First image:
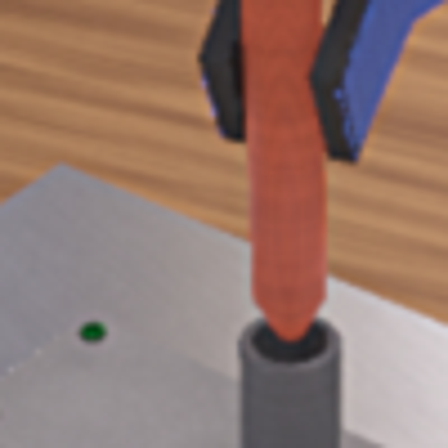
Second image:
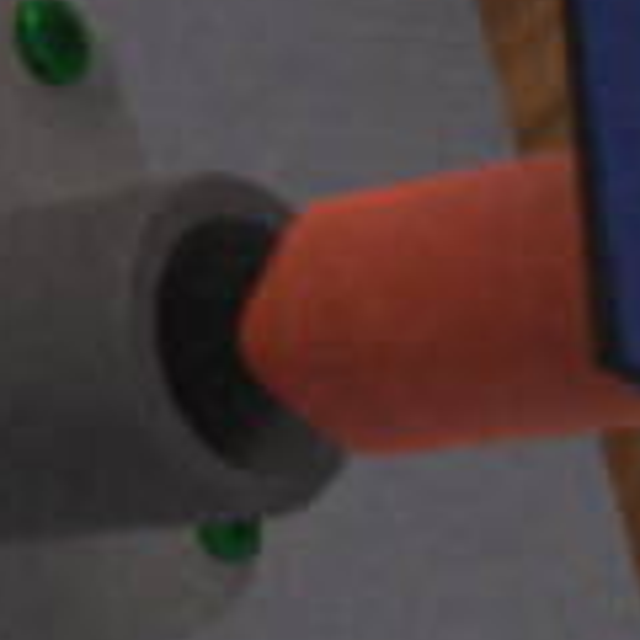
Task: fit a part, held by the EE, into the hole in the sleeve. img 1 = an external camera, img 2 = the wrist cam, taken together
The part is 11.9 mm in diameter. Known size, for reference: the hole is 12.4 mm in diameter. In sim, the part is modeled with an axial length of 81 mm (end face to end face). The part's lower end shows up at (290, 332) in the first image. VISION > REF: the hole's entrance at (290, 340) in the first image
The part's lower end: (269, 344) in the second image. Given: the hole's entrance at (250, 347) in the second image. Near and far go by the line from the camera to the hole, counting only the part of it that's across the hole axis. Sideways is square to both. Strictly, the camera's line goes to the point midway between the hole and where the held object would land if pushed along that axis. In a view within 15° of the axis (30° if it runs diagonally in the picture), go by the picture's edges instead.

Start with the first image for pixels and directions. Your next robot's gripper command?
It's lined up and straight, so slide it straight in.
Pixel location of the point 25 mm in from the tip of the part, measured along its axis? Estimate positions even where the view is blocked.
(287, 197)
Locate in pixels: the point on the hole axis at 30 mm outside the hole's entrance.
(290, 182)
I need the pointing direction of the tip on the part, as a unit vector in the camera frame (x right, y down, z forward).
[0.04, 0.81, 0.58]
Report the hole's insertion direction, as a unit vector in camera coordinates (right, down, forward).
[0.02, 0.79, 0.61]
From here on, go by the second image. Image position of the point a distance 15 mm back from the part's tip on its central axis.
(476, 310)
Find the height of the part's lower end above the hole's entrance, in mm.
1.5
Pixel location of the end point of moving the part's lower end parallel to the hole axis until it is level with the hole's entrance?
(249, 347)
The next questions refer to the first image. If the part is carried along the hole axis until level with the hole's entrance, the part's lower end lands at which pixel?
(290, 340)
